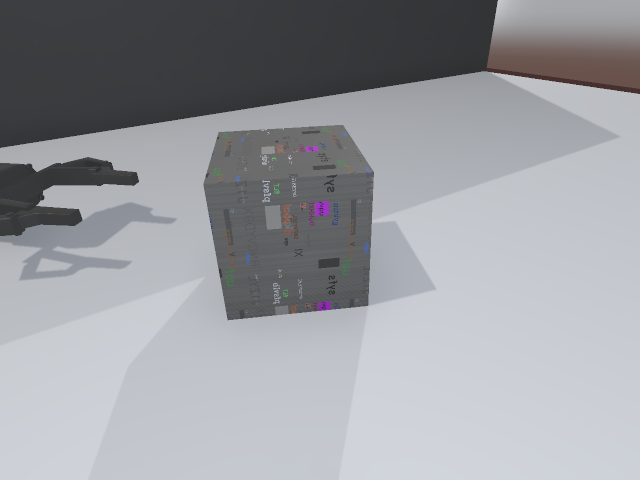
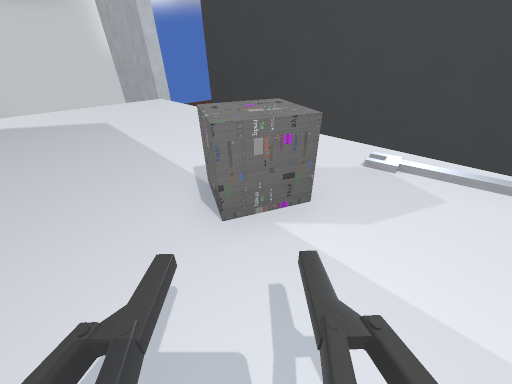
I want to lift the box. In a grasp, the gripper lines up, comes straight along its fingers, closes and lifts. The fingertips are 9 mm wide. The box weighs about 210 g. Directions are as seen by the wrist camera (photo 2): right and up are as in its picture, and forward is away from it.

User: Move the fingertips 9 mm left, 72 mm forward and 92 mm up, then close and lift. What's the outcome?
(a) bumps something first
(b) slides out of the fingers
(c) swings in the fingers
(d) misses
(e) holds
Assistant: a

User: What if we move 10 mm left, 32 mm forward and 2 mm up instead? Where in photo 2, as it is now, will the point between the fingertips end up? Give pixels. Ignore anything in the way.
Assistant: [226, 241]

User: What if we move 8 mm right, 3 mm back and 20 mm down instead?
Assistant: [253, 300]

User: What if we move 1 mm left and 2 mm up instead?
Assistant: [236, 254]

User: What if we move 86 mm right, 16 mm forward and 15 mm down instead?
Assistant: [387, 276]

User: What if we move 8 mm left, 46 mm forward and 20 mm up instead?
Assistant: [231, 211]

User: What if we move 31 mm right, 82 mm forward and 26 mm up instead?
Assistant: [279, 201]

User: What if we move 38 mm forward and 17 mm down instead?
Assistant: [241, 266]
